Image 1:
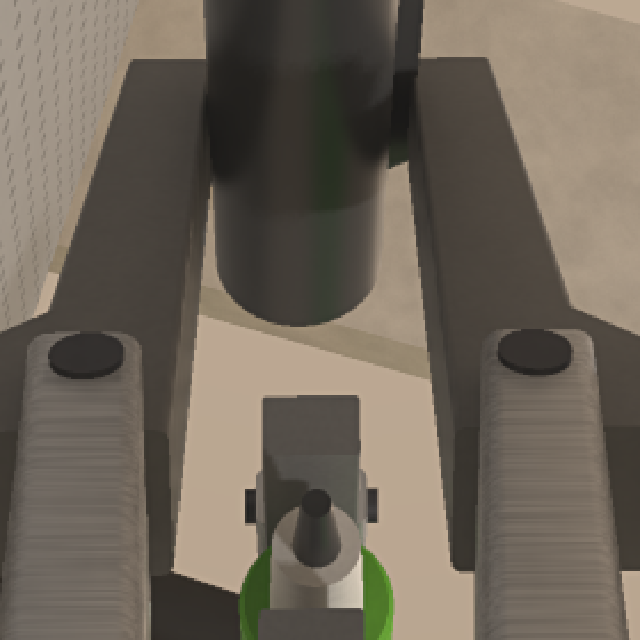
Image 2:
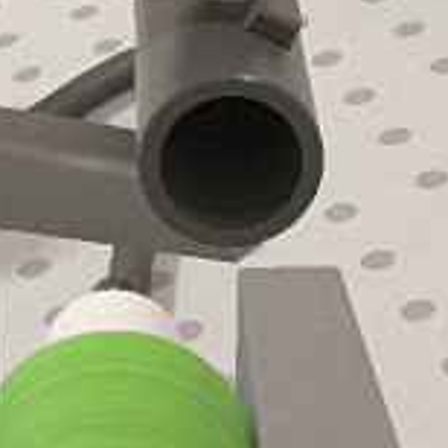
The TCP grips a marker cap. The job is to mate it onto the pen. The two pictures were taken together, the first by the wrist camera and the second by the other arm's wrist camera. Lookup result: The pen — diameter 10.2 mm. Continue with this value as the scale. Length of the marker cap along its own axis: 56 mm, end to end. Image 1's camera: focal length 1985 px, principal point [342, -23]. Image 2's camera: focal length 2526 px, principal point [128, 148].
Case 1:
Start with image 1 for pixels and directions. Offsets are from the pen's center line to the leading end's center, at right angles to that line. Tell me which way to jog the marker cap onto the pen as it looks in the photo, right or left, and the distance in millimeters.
Right, 2 millimeters

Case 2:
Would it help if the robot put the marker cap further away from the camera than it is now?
No

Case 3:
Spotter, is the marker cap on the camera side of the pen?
No
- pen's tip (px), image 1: [316, 503]
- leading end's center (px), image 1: [298, 256]
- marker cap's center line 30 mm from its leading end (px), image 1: [300, 47]
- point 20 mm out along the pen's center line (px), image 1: [316, 403]
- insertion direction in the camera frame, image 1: [-0.01, 0.66, 0.75]
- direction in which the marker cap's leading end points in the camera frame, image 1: [-0.02, 0.66, 0.75]
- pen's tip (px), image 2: [113, 296]
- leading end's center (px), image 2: [231, 163]
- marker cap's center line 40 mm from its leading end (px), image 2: [213, 8]
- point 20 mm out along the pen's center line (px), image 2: [112, 190]
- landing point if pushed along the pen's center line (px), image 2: [250, 315]
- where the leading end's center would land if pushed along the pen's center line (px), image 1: [300, 416]

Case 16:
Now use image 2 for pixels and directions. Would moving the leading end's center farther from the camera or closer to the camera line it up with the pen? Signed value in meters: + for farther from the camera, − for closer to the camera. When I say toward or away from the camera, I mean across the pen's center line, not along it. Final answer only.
-0.002

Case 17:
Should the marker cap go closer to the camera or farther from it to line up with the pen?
Closer
